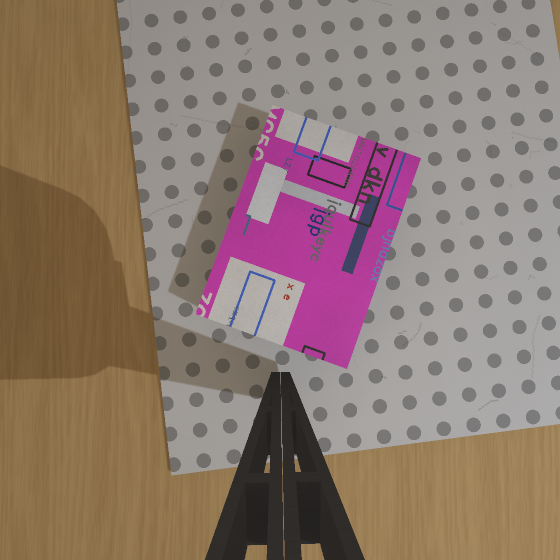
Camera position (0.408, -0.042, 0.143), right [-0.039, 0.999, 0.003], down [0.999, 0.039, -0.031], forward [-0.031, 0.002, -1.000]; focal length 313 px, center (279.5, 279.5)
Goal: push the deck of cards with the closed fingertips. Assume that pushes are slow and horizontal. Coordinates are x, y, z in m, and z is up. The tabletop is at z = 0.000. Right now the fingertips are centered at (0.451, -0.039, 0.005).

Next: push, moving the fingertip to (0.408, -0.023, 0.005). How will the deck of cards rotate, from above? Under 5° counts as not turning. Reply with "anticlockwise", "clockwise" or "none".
anticlockwise

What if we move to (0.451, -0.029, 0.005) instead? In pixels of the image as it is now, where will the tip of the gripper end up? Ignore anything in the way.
(303, 389)
